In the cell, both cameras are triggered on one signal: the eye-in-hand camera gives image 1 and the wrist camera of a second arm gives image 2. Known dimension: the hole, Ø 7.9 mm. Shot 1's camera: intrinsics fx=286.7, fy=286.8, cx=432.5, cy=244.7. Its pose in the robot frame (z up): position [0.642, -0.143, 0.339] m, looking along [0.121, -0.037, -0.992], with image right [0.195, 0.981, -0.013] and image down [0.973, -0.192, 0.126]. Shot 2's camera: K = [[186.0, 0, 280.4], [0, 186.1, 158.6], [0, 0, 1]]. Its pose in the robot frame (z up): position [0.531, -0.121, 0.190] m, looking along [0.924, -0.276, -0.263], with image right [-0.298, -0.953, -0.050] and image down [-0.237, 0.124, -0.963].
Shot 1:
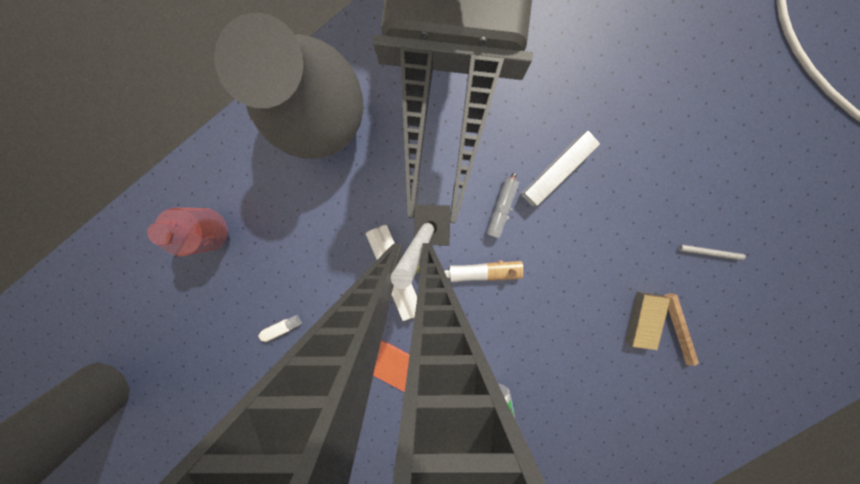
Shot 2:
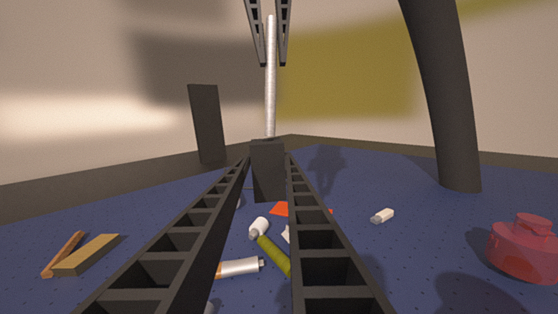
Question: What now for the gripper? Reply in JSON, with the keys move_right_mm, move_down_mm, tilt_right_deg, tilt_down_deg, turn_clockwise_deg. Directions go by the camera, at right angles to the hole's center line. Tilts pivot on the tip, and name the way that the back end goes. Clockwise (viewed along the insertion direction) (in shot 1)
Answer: {"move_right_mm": 1.6, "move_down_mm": -0.5, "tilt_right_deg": 5, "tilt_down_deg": -8, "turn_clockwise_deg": 0}
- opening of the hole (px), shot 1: (430, 228)
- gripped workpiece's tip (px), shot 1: (427, 229)
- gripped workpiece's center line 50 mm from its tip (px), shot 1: (413, 256)
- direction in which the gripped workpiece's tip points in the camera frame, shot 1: [0.10, -0.28, 0.95]
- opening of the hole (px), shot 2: (267, 140)
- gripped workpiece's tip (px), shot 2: (269, 135)
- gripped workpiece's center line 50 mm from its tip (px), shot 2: (271, 57)
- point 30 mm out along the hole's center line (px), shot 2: (264, 93)
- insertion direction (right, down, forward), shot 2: [0.05, 0.97, 0.25]
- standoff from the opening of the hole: 2.9 mm
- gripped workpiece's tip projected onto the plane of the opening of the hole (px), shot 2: (270, 140)
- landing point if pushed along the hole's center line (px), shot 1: (427, 229)
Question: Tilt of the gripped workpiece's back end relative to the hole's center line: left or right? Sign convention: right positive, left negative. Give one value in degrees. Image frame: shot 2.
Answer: 4.8
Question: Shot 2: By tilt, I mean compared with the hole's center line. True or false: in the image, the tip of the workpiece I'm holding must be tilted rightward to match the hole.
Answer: True
